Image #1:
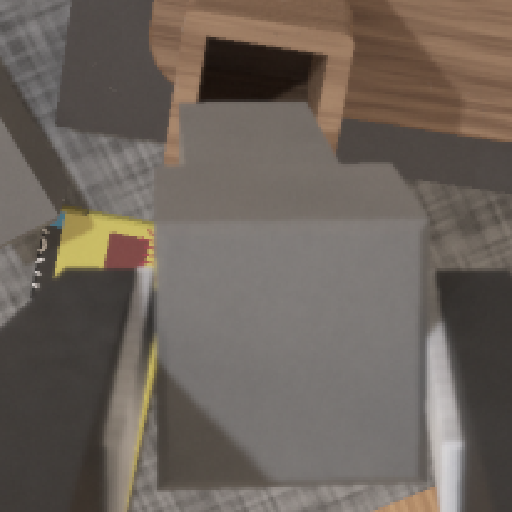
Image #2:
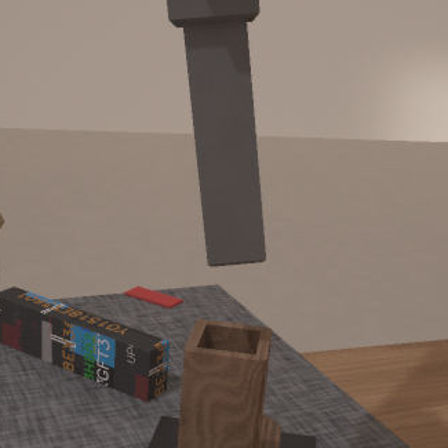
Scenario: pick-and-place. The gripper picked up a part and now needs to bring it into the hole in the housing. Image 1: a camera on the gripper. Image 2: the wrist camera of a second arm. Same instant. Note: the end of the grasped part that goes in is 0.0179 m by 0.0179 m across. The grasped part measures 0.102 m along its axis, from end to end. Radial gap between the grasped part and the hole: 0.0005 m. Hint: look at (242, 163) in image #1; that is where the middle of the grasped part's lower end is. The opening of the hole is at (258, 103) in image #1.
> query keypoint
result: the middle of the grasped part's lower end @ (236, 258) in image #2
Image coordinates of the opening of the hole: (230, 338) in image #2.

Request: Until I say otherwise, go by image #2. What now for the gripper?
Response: Tilt the part's rear end 10° to the right and 4° toward the viewer, pivoting on its tip. Twist it 9° clockwise, as seen from its rear end. Shift the part 1.6 mm away from the viewer. Then guide it straight in.
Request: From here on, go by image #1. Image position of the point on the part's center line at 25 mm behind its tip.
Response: (251, 197)
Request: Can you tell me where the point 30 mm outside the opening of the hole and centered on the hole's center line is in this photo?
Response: (253, 169)
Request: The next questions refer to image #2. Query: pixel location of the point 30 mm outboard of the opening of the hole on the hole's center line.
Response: (238, 252)
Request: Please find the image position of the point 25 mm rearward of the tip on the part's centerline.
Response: (229, 179)
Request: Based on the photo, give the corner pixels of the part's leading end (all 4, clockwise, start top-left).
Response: (211, 254), (259, 249), (262, 262), (211, 267)
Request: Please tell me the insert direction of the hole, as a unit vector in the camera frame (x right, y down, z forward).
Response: [-0.10, 0.94, 0.33]
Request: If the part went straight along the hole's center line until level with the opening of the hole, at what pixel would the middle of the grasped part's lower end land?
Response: (228, 340)
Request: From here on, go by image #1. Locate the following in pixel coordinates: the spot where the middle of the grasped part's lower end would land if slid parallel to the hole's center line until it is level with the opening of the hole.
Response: (247, 100)
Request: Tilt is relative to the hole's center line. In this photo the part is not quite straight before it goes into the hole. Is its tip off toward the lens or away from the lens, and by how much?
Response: Away from the lens, 10°
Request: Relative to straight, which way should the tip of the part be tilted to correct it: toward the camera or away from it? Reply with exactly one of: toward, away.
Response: toward
